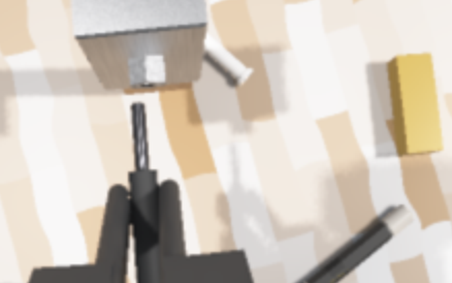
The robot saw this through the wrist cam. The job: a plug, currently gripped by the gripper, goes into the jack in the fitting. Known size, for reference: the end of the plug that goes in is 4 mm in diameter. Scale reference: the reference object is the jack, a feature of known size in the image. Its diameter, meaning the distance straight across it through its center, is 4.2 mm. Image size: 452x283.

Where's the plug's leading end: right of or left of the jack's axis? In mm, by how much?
left, 3 mm

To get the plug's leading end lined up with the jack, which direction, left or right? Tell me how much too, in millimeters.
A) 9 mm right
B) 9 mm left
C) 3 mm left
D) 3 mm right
D

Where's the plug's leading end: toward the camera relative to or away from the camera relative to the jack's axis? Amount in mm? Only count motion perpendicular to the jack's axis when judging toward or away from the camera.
Unclear from this view: probably between 4 mm away and 16 mm away. A closer look or another angle would help.

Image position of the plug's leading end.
(137,102)

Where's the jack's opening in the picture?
(148,85)

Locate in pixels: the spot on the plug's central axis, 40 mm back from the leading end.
(148,255)

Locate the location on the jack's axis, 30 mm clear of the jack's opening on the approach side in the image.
(159,202)

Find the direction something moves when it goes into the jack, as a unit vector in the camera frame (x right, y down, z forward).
[-0.09, -0.98, 0.15]

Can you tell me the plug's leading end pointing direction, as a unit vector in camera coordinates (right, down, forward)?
[-0.08, -0.99, 0.15]

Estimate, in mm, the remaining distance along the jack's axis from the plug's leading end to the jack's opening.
3 mm

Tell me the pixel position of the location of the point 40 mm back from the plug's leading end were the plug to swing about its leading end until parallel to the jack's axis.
(151,255)

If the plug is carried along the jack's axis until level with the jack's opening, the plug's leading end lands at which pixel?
(136,90)
